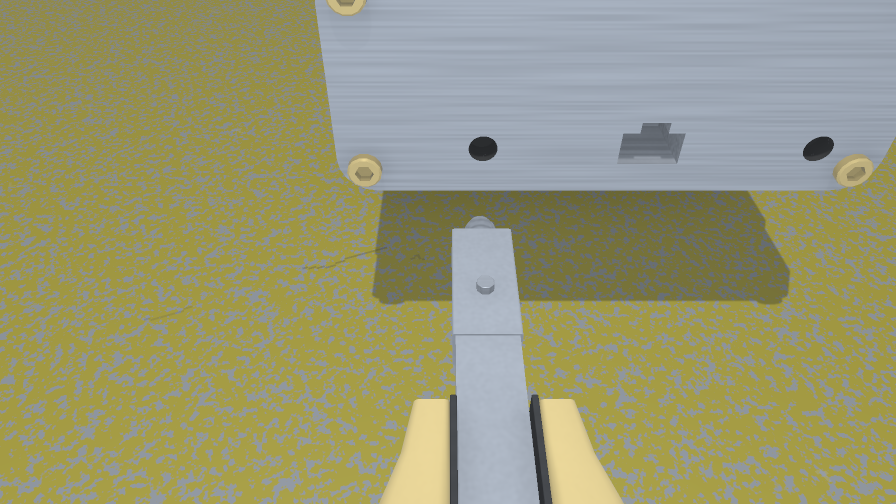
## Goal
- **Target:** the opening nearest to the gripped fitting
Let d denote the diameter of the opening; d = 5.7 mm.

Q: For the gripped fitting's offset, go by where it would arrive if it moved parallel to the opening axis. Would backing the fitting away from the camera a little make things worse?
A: No
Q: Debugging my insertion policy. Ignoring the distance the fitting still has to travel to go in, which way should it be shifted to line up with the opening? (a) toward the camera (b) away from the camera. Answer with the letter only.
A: b
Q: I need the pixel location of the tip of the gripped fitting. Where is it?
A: (479, 223)
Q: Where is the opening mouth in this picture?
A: (483, 148)
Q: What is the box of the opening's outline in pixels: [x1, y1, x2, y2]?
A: [468, 136, 497, 161]
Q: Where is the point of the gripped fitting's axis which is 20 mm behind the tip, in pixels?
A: (484, 311)
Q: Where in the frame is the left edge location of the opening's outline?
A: (468, 150)
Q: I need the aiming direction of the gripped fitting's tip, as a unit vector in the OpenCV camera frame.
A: [0.00, -0.66, 0.75]
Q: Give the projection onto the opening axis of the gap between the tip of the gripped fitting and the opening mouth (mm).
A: 24.1
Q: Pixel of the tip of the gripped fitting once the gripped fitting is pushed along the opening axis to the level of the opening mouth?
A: (474, 146)
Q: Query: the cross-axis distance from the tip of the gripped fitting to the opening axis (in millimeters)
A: 1.7
